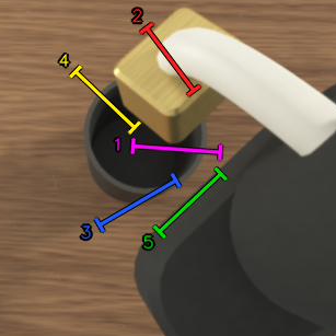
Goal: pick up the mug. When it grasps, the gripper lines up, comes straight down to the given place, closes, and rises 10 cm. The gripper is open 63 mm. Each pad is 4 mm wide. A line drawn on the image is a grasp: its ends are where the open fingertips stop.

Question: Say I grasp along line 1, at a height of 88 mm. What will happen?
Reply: It's held firmly, and lifts cleanly.
